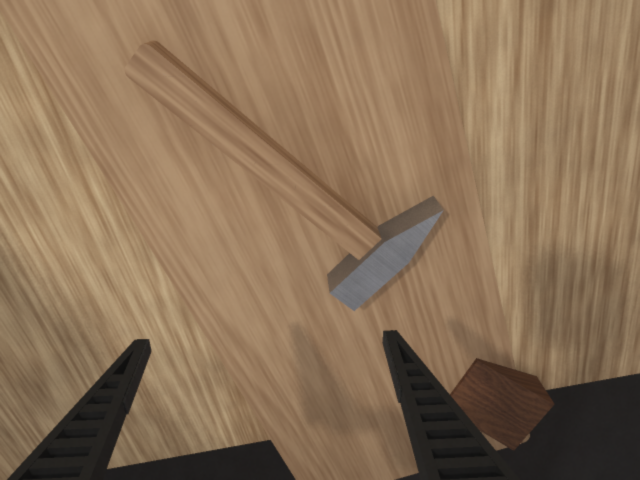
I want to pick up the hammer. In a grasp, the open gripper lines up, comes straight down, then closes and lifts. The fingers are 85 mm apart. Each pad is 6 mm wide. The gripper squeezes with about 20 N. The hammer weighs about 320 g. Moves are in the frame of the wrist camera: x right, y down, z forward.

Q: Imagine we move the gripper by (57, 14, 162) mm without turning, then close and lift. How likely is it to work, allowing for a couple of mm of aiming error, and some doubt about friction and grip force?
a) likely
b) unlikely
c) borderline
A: b

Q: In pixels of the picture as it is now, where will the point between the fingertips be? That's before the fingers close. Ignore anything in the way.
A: (373, 312)
